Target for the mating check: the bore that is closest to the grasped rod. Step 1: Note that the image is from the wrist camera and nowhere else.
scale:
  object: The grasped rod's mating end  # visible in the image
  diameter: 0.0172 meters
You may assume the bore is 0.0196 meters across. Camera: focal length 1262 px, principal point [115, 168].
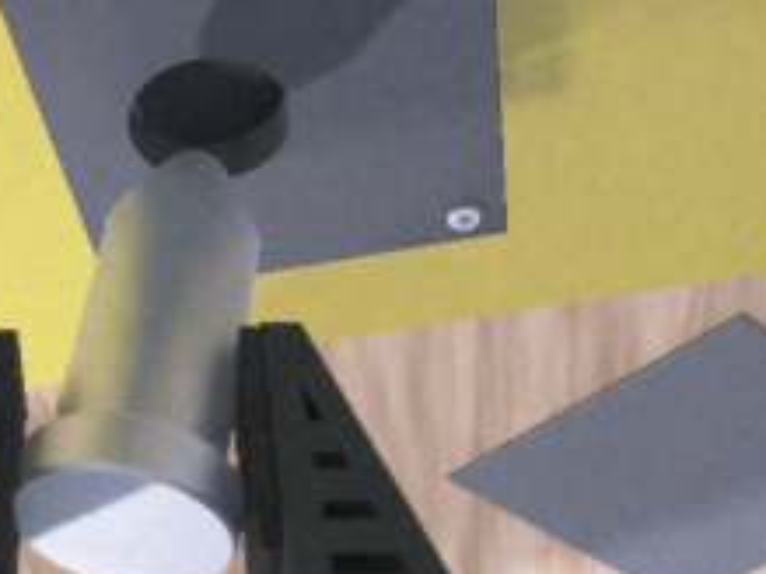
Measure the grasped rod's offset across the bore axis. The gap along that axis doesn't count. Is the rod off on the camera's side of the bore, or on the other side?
the other side
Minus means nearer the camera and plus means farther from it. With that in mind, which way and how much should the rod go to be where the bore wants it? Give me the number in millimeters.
-1 mm
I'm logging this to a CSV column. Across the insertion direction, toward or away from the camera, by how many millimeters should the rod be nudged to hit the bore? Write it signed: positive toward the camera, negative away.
1
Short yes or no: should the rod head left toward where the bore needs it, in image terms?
No
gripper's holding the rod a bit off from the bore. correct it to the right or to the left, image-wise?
to the right
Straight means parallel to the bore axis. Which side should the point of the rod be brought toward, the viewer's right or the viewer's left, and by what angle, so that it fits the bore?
The viewer's left, 11°
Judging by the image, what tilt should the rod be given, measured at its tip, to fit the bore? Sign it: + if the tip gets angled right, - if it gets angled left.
-11°
